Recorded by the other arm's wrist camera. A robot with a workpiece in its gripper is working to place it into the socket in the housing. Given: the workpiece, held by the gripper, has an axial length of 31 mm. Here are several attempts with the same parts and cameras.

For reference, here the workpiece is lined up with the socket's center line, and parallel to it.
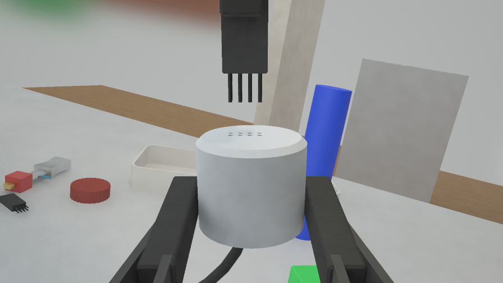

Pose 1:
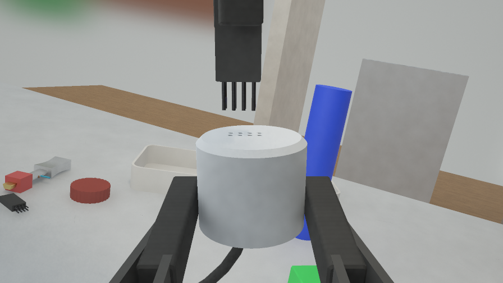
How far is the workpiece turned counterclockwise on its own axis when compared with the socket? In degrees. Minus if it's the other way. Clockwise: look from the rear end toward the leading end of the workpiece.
-3
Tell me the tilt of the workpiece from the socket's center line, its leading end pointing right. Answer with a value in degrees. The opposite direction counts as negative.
0
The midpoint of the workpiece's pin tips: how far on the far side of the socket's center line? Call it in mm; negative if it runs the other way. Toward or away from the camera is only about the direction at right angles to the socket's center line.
0

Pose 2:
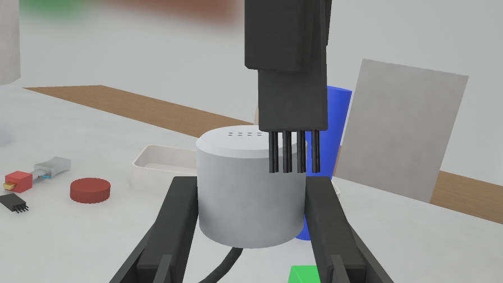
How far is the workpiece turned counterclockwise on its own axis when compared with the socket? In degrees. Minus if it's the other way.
-20
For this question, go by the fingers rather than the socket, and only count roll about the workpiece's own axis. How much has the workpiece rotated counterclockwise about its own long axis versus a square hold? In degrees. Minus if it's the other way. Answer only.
+3
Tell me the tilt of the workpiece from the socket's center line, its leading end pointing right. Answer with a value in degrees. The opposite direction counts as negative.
+2
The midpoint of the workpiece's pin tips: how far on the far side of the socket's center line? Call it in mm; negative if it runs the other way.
-32

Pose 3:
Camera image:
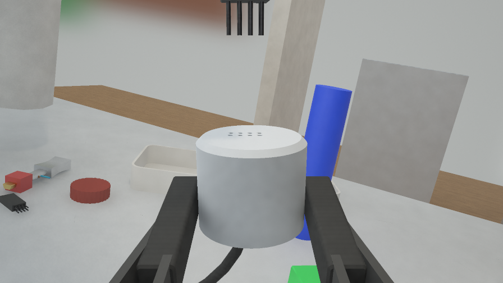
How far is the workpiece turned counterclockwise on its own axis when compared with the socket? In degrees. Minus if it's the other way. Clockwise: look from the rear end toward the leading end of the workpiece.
+5
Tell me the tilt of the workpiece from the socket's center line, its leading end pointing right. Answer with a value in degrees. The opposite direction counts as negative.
0
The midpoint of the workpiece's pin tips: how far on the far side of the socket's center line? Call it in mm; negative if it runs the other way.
-4

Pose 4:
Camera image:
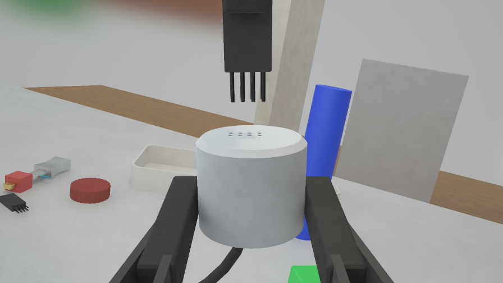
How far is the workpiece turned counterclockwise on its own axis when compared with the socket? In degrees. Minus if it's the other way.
+5
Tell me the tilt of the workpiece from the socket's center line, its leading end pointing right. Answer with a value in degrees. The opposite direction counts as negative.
+1
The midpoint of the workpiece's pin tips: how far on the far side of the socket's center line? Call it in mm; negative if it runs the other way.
-3

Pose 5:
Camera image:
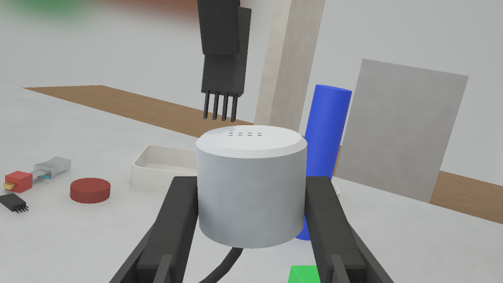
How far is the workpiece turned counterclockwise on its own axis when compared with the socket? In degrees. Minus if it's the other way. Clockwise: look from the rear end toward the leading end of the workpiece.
+10
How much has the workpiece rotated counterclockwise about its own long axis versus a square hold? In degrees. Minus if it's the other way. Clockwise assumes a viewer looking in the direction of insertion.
+8
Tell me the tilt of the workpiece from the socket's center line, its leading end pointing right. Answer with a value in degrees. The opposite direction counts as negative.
-6
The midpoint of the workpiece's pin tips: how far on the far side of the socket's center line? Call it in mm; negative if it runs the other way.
+4
